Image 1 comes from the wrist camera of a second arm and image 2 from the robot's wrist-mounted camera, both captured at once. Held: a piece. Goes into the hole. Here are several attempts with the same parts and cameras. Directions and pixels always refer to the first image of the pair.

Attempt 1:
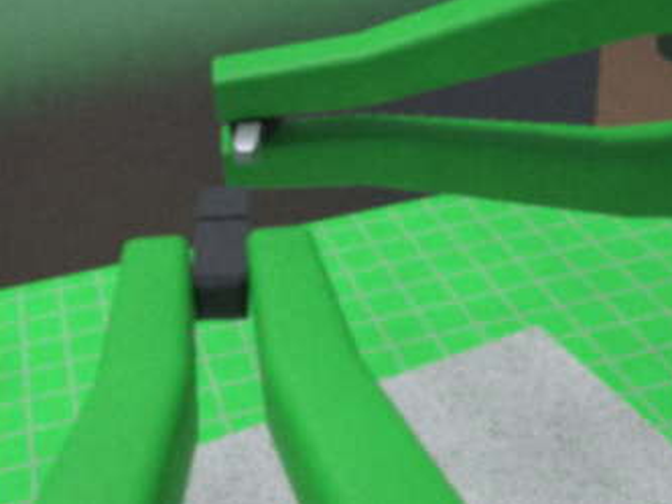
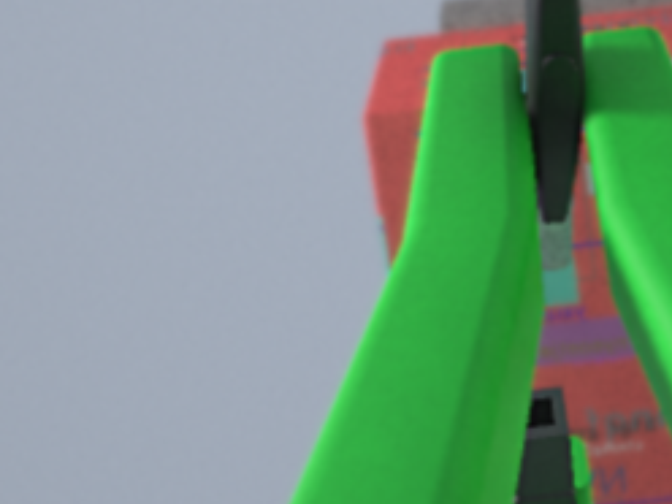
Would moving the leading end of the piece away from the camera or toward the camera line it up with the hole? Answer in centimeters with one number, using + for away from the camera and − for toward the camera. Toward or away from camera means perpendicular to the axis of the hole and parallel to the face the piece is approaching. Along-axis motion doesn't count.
-0.3
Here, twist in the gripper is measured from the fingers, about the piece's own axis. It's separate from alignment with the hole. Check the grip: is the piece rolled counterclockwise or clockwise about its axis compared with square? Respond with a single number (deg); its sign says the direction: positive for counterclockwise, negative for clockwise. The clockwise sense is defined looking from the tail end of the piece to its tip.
1
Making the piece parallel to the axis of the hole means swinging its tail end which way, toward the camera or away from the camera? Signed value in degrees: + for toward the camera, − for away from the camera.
3
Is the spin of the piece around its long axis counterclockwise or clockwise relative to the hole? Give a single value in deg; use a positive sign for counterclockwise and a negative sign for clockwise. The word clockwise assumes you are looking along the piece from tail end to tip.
-2
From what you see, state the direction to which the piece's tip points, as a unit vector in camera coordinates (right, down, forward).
[-0.13, 0.40, -0.91]

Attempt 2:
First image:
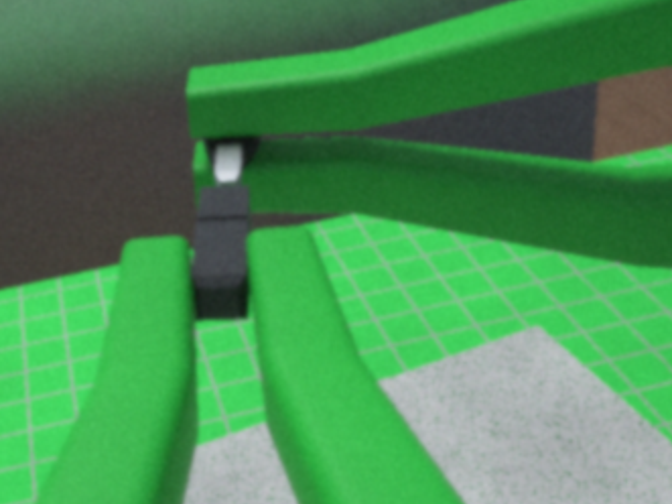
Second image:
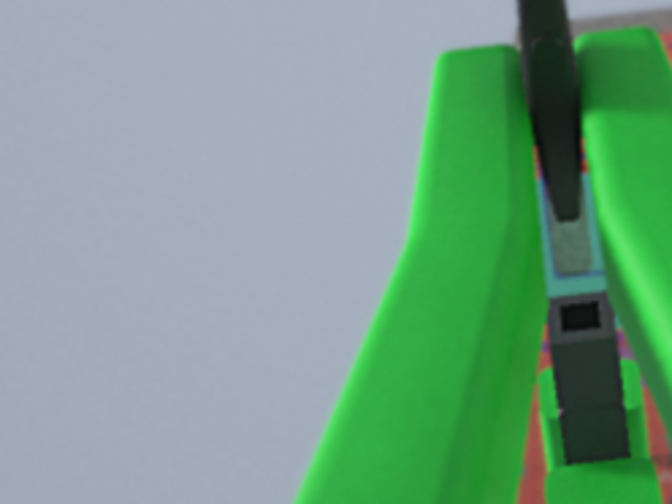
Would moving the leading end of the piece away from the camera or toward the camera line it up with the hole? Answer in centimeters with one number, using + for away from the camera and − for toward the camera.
0.0
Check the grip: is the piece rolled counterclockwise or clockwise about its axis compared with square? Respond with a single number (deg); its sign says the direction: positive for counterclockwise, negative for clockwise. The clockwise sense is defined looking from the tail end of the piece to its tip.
0
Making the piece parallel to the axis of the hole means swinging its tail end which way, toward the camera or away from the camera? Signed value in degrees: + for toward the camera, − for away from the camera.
0
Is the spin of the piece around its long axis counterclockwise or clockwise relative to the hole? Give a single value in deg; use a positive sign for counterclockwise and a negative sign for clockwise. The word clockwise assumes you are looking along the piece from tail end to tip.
0
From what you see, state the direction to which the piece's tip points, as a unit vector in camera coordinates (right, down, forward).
[-0.05, 0.46, -0.89]

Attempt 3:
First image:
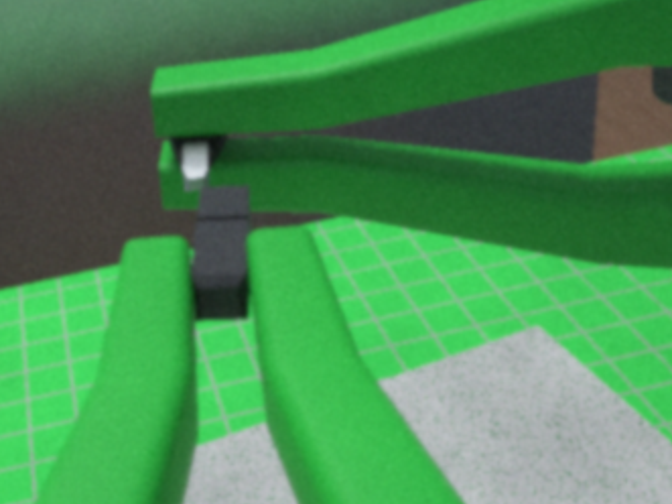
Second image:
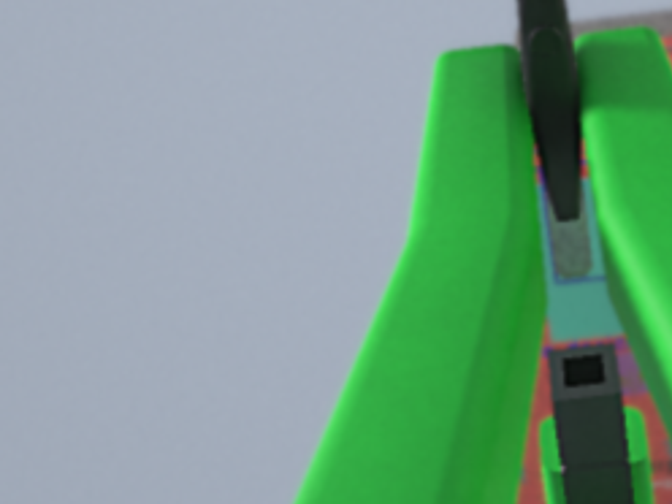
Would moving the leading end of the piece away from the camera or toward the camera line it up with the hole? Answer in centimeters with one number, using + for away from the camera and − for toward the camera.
-0.1
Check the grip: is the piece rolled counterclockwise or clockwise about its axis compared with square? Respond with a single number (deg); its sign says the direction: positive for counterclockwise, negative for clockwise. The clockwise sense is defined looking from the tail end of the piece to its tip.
0
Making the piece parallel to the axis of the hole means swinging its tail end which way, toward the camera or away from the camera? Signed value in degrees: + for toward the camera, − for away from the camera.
1
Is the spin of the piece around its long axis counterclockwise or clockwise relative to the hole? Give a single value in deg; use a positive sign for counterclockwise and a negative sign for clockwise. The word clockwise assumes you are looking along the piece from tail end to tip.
0
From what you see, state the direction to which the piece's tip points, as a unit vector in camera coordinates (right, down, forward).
[0.00, 0.45, -0.89]

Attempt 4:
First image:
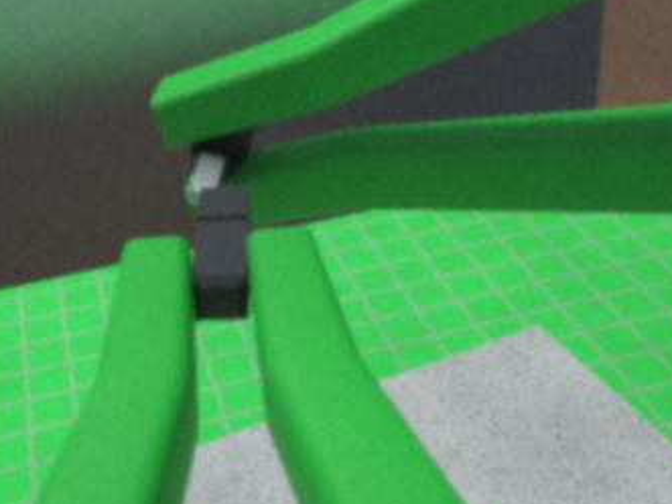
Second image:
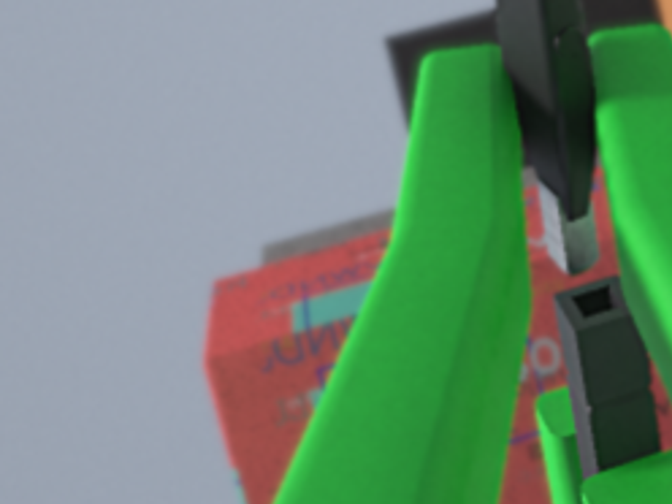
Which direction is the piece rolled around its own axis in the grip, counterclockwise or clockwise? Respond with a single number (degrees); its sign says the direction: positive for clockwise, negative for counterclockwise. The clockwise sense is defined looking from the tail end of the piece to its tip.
-26
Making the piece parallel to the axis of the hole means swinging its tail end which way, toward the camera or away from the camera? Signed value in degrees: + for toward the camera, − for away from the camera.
-2
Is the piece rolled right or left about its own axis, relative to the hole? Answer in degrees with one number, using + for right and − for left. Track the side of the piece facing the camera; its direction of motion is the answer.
11
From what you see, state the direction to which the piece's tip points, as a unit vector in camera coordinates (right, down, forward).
[-0.16, 0.47, -0.87]
